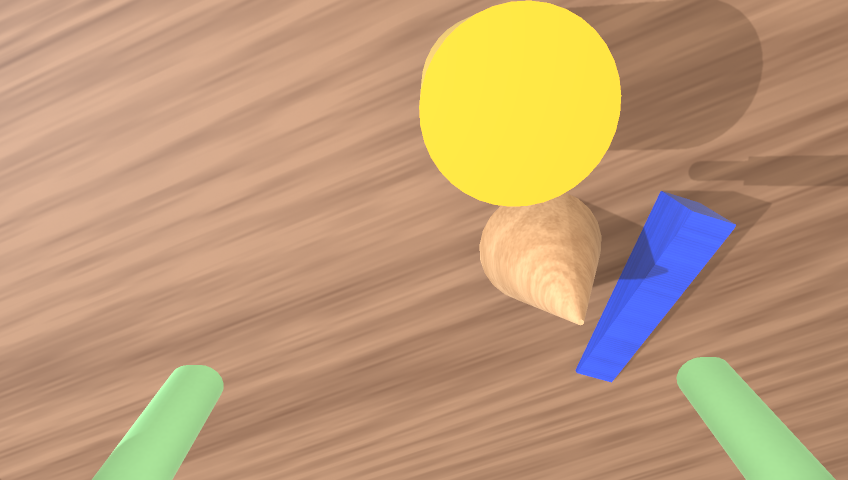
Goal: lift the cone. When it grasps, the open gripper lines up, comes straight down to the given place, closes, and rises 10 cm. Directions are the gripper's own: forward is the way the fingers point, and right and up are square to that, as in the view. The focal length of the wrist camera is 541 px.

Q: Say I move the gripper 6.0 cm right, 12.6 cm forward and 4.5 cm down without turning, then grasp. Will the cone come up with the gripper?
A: Yes
